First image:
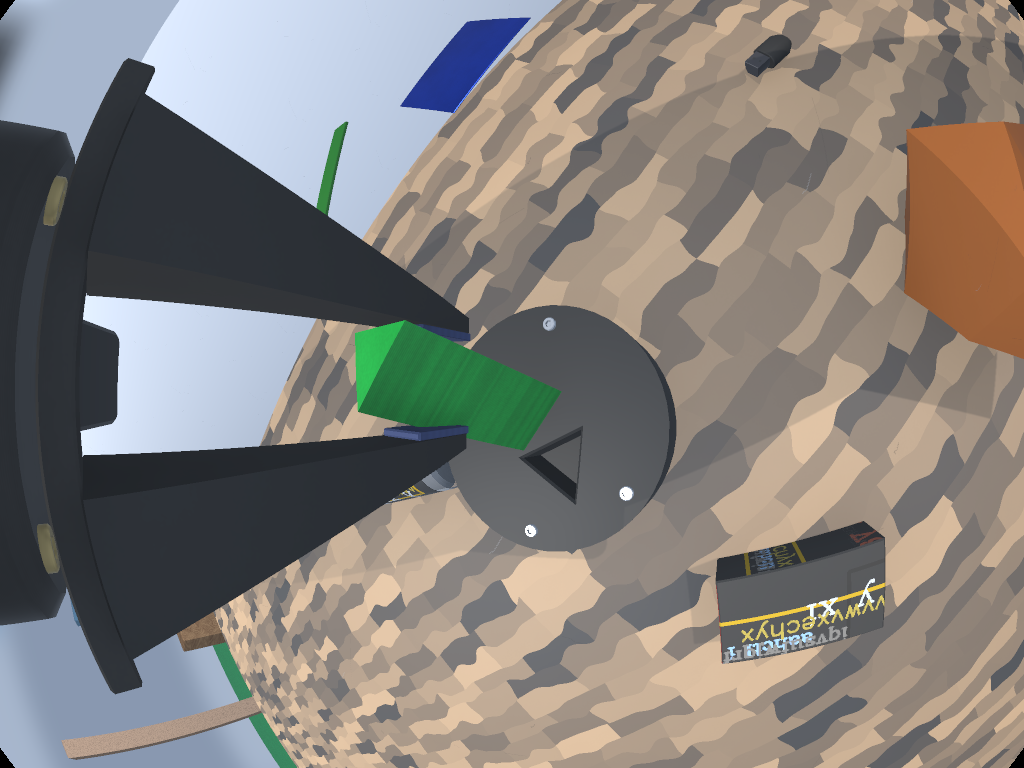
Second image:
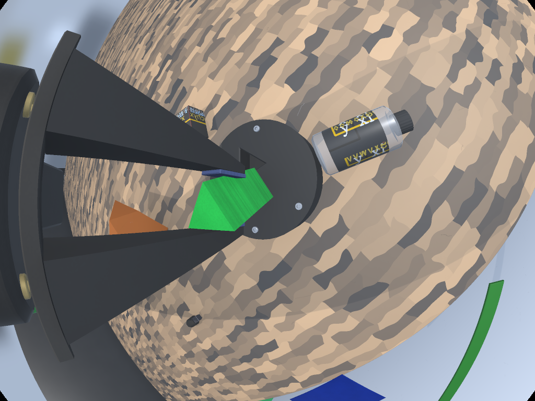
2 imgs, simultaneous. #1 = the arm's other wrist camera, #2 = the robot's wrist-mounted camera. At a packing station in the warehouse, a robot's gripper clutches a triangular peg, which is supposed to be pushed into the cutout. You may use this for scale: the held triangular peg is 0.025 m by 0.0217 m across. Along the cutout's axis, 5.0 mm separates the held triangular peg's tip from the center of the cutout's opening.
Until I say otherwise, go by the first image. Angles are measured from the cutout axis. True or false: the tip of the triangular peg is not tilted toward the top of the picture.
True
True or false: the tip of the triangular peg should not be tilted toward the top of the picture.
False
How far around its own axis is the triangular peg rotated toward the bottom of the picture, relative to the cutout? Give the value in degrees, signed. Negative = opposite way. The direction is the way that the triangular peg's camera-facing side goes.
29
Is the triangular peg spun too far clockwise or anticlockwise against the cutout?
clockwise
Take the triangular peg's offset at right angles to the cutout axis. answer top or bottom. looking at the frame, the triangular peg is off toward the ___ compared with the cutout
top
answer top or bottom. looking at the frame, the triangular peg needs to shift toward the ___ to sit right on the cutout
bottom
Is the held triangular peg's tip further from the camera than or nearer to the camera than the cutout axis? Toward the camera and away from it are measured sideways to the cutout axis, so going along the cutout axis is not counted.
further
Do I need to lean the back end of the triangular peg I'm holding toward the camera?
Yes.
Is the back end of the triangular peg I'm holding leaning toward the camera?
No.
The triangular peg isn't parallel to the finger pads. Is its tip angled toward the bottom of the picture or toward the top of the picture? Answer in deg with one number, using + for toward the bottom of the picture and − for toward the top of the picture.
14
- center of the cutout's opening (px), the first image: (558, 463)
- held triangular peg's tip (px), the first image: (529, 410)
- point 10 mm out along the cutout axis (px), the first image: (546, 465)
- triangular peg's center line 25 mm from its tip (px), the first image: (482, 394)
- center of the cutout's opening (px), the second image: (247, 164)
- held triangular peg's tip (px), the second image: (256, 187)
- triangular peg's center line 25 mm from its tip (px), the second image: (242, 194)
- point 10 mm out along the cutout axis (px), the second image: (240, 162)
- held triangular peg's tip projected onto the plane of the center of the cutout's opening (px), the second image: (259, 187)
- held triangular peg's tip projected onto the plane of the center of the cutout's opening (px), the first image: (536, 411)
